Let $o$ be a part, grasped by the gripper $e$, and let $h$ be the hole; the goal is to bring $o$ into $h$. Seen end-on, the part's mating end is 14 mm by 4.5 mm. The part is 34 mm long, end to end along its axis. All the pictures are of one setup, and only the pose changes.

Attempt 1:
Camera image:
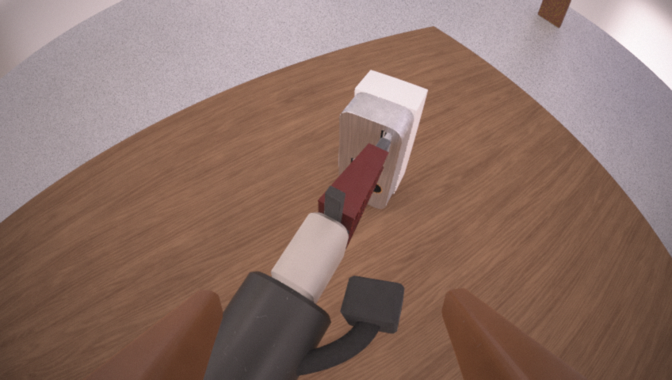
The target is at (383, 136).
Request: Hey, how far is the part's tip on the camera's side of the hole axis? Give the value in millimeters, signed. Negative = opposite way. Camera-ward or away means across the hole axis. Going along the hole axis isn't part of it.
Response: 1.5
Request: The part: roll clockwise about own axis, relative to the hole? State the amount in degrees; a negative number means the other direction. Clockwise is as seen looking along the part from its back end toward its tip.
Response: 0
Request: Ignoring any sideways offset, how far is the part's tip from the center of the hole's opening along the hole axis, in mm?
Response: 0.8 mm

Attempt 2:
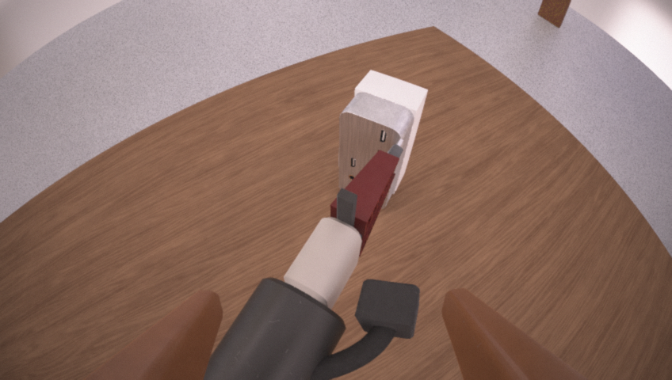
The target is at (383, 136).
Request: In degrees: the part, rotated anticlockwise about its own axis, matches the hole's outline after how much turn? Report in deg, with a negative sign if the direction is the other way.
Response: 18
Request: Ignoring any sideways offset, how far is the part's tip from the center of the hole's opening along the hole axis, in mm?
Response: 0.2 mm

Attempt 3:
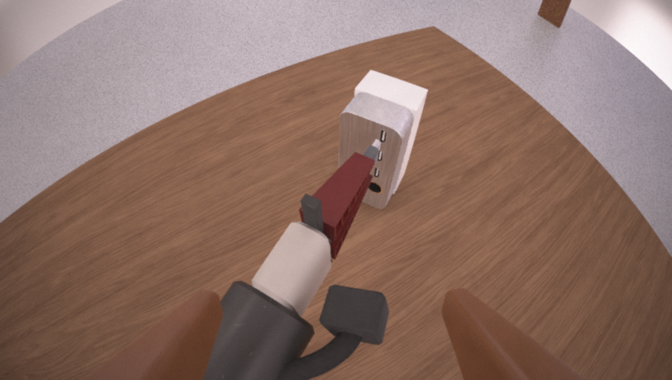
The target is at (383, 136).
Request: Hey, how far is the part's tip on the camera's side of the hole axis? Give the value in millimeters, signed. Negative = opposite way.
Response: 0.0
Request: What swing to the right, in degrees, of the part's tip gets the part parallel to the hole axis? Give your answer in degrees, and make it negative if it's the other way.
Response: 0
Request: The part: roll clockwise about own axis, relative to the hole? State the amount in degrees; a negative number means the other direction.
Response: 0
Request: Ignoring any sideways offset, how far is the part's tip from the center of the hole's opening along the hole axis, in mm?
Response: 11.6 mm

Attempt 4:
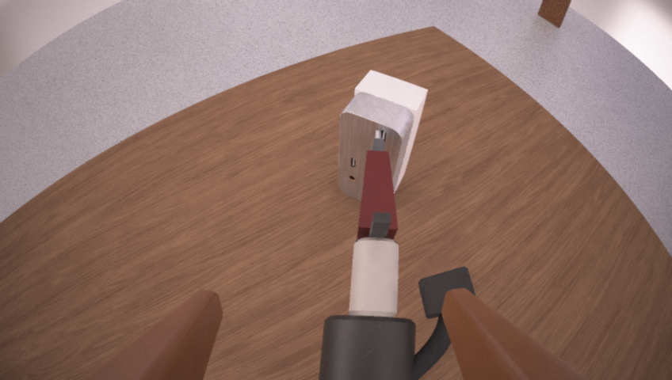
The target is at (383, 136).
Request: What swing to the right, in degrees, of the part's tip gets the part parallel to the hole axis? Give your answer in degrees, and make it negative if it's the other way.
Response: 24
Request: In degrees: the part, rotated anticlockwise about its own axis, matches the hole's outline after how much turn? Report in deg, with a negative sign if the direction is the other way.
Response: 0
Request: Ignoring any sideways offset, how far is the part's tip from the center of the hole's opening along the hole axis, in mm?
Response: 1.4 mm

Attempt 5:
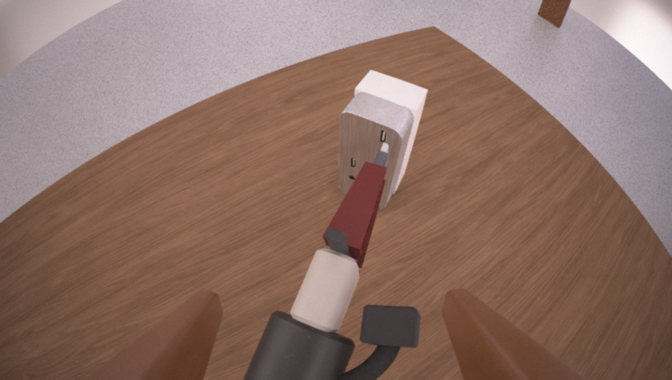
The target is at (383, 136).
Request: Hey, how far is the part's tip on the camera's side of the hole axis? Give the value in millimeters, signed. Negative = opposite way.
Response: 2.3
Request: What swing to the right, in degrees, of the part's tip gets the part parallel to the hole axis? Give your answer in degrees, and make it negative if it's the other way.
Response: 9
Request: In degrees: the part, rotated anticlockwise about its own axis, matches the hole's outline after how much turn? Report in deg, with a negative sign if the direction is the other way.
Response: -2
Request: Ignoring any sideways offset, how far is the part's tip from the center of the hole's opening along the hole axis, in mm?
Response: 11.4 mm

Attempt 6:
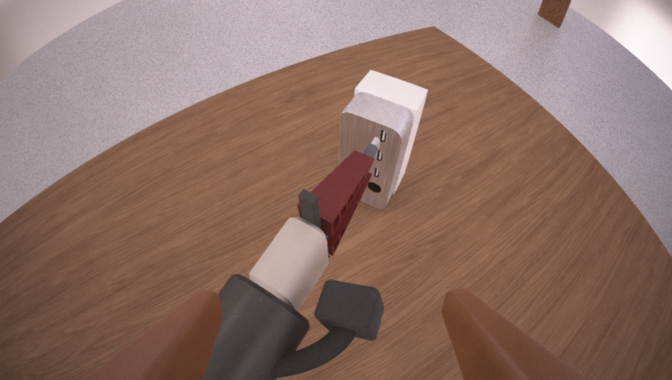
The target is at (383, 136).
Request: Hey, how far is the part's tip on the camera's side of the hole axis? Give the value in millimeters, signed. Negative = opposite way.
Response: -0.5
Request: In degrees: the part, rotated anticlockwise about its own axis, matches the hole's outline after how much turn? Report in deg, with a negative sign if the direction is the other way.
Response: 0
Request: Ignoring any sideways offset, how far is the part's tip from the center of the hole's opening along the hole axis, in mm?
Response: 9.2 mm

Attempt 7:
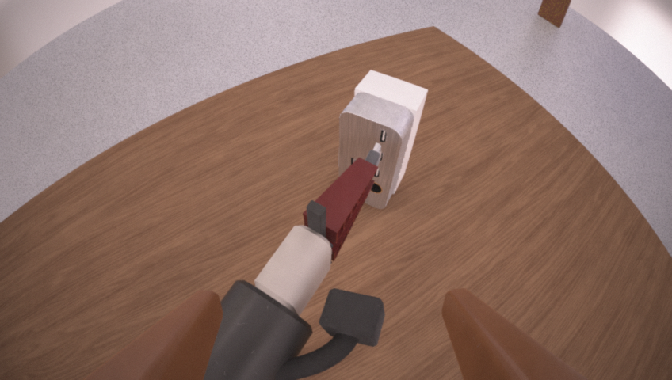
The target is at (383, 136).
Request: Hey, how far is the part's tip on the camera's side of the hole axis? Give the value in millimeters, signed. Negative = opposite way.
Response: -4.2
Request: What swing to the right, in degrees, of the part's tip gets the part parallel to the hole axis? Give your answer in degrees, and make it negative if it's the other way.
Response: 5
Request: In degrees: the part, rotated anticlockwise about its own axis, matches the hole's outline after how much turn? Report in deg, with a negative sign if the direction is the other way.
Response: 0
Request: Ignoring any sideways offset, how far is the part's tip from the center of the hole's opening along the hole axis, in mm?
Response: 10.7 mm

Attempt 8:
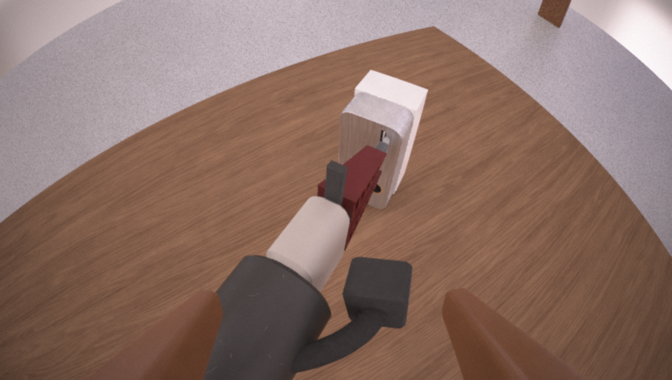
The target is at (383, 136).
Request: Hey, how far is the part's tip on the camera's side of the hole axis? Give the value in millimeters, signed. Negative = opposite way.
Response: -3.2
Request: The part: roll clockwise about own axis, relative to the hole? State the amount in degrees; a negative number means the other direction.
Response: 0
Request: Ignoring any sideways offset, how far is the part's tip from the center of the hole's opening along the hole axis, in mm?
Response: 2.4 mm
